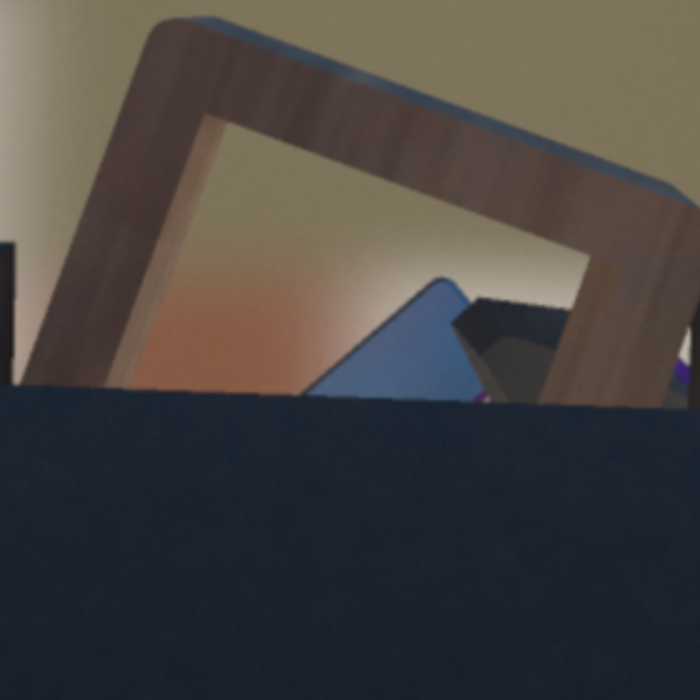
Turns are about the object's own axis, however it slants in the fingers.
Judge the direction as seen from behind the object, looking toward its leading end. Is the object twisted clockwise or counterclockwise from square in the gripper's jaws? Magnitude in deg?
18° clockwise

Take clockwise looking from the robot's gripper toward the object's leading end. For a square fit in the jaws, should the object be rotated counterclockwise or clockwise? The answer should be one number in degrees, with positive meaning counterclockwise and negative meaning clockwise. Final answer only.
18

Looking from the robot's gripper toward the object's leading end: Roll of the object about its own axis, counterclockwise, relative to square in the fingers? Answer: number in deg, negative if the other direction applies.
-18

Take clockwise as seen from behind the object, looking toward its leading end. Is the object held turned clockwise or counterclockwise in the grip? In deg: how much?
18° clockwise
